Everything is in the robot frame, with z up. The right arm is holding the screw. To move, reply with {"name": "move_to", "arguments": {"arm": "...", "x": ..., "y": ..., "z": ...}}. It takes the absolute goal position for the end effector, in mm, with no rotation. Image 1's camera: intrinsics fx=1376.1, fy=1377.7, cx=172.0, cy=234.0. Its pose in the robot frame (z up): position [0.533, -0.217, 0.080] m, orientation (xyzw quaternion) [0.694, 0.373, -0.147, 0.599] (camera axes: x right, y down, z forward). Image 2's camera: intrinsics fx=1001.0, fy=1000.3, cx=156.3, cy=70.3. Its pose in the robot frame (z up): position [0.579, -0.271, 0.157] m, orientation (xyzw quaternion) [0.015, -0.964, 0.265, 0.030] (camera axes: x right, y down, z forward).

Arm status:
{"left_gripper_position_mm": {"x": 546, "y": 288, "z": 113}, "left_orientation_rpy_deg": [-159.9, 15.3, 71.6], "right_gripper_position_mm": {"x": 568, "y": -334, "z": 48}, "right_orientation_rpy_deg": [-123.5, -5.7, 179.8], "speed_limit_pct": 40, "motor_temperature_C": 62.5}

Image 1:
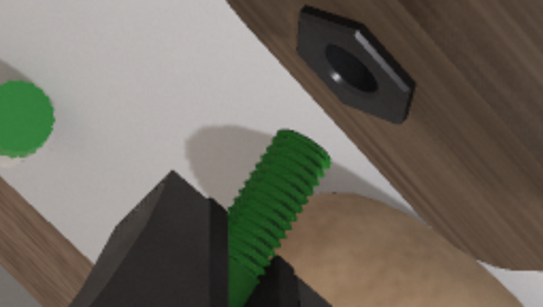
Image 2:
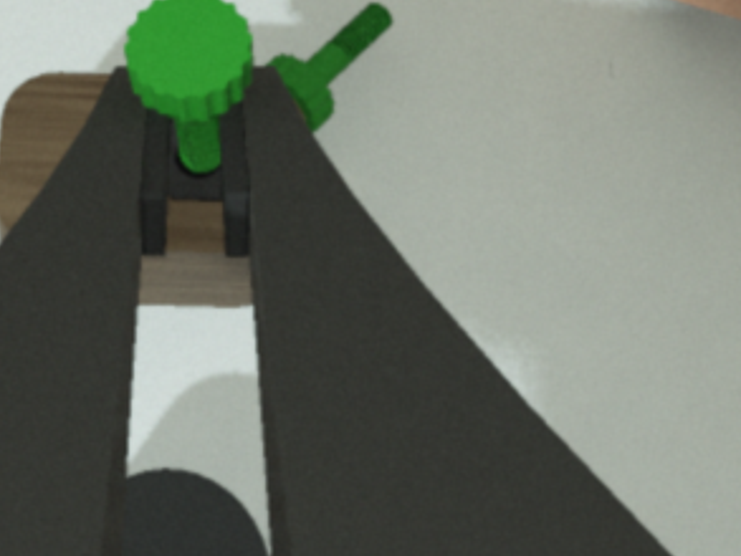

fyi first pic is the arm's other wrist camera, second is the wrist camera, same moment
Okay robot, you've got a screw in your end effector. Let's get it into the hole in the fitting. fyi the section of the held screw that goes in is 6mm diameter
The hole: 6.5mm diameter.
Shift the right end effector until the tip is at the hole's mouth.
{"name": "move_to", "arguments": {"arm": "right", "x": 568, "y": -338, "z": 38}}
